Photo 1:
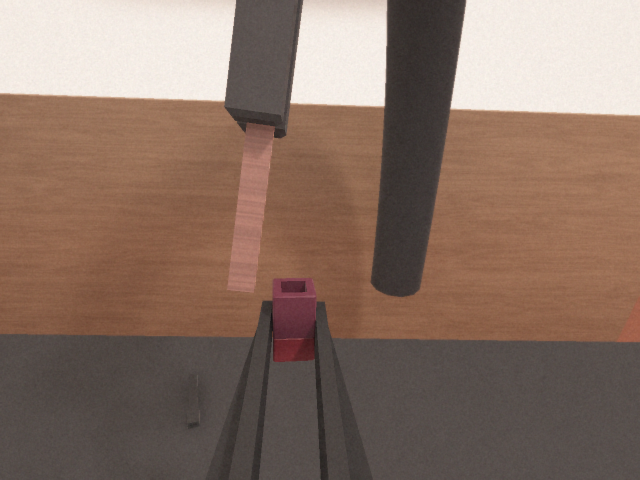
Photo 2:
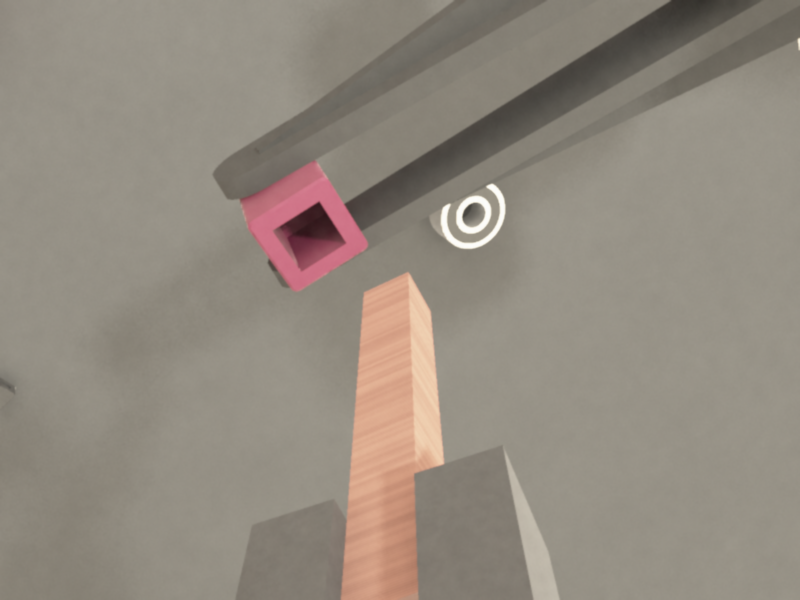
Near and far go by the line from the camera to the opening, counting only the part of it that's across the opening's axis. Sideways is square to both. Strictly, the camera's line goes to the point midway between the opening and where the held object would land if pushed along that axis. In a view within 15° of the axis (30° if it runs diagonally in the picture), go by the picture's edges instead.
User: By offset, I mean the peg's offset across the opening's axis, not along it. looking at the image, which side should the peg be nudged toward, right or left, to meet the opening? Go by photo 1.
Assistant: right
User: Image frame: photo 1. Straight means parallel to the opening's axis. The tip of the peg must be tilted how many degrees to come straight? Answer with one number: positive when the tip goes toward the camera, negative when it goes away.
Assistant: -14°
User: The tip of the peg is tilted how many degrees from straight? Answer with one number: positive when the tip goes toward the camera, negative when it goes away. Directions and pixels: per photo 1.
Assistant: +14°
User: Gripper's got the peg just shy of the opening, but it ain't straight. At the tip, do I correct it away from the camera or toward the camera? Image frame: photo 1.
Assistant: Away
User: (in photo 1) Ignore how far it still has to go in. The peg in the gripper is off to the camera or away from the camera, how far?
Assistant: To the camera, 5.6 mm.
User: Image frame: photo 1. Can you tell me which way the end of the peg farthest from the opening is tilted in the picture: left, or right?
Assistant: Right
